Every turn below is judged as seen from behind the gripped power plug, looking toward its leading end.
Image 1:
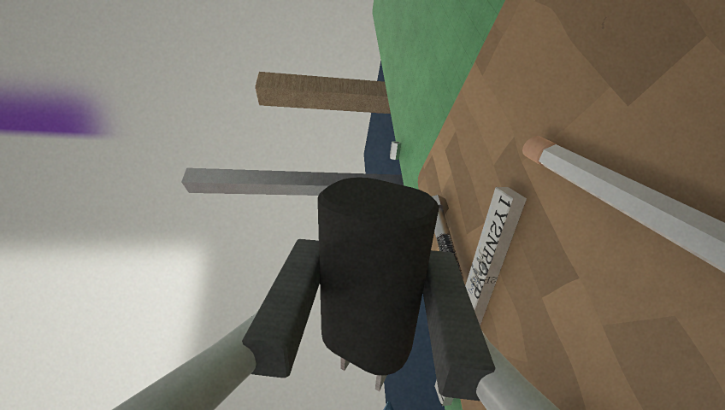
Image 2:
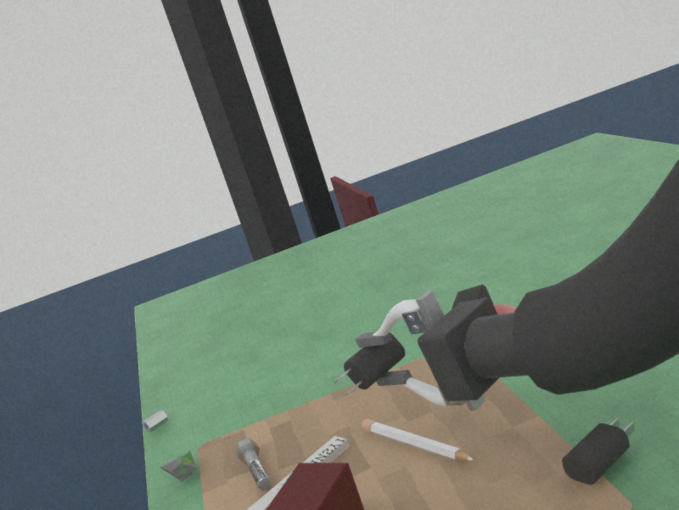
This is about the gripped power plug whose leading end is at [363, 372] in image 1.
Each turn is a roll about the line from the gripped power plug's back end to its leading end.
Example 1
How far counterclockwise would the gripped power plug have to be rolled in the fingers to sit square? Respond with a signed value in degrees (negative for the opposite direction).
23.9
